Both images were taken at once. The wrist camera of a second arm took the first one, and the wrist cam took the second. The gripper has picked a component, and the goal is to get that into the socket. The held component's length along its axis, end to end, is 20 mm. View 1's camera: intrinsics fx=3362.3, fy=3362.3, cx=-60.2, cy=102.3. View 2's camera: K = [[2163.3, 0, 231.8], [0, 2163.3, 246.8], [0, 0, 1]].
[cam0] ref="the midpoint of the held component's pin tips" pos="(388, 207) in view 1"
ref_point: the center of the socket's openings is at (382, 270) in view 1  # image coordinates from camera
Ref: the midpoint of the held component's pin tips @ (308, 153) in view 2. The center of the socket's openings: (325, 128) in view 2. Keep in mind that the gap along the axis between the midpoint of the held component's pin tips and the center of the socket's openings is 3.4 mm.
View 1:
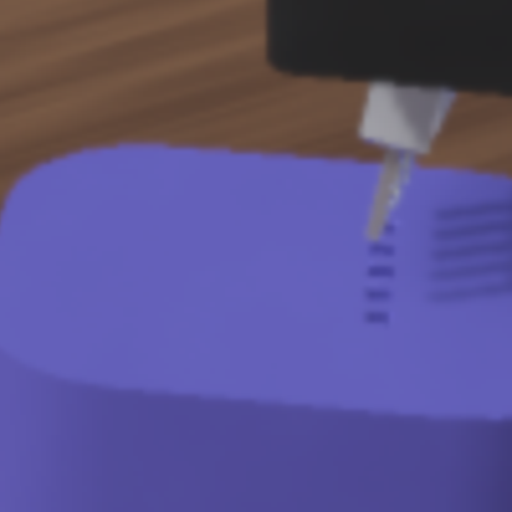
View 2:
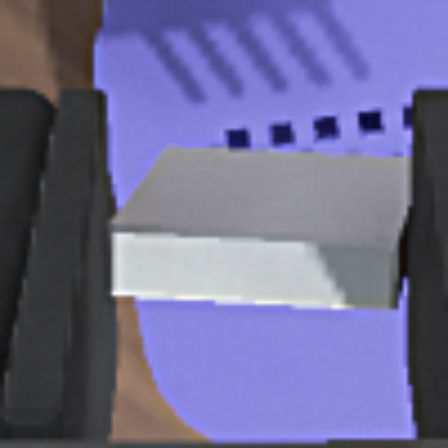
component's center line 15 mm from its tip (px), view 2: (267, 237)
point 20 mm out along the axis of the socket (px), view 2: (335, 289)
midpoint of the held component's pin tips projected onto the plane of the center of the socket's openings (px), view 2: (307, 130)
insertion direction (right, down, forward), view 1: [-0.01, 0.90, 0.44]
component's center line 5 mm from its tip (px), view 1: (408, 122)
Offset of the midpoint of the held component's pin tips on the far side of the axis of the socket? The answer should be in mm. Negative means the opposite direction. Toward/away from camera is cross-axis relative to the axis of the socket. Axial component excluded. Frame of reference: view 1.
1
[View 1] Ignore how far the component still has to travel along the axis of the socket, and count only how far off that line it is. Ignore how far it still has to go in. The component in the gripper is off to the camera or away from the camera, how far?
Away from the camera, 1 mm.
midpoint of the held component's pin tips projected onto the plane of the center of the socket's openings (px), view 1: (384, 261)
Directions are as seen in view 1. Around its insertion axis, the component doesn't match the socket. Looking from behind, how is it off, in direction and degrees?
Clockwise by 8°
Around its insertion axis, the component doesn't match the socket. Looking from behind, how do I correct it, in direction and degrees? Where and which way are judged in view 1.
Counter-clockwise by 8°
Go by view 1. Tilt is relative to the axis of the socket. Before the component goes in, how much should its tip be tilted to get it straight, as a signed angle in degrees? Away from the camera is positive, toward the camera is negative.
+8°
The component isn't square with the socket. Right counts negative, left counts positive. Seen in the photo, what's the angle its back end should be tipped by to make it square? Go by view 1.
9°
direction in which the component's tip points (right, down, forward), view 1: [-0.18, 0.92, 0.34]
